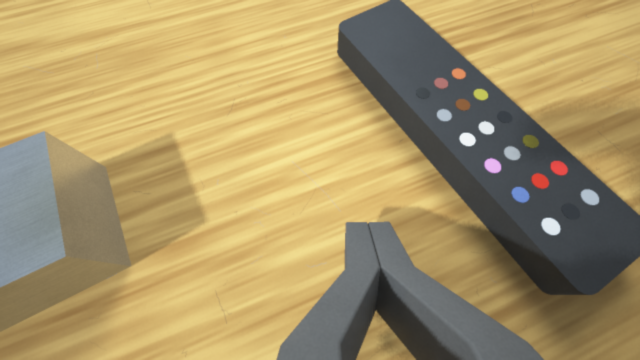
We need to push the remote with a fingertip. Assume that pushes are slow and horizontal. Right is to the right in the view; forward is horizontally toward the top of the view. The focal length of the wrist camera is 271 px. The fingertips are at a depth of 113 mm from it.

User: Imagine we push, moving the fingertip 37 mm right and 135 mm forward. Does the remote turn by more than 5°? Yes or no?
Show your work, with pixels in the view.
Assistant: The push goes from (366, 243) to (412, 19).
In the view, it goes mostly up.
The center of mass is at (459, 121). Projected to the push's height, it's at (463, 116).
The push's line passes left of the center of mass.
Pushing up, left of the center of mass, turns it clockwise.
Answer: Yes

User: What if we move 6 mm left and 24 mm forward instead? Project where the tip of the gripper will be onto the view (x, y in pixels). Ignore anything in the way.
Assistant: (349, 189)

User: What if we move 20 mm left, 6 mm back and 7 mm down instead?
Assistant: (318, 259)

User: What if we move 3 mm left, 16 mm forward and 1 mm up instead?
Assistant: (356, 205)

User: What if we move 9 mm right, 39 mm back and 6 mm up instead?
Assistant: (403, 355)

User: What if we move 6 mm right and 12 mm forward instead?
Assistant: (379, 214)
